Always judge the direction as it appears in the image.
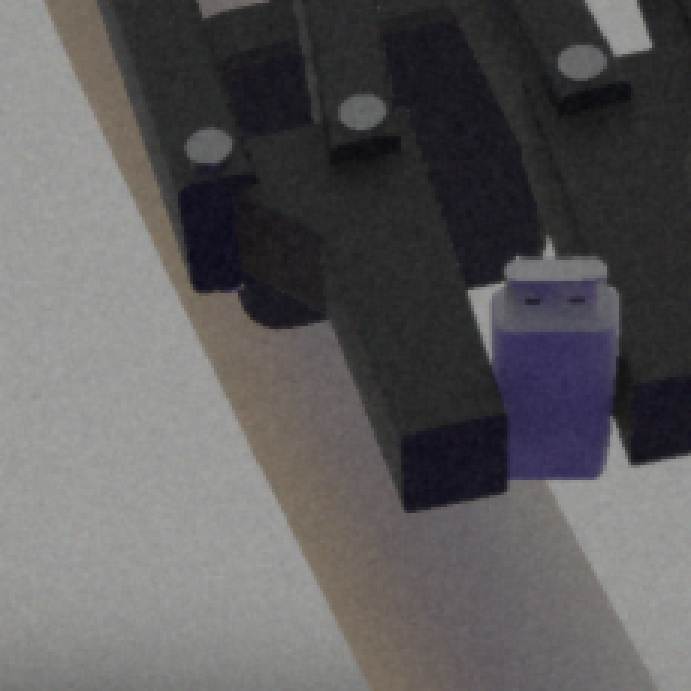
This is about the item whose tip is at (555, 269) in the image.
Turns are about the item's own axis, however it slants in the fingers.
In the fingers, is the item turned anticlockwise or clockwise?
clockwise

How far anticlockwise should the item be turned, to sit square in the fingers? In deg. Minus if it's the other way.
14.9
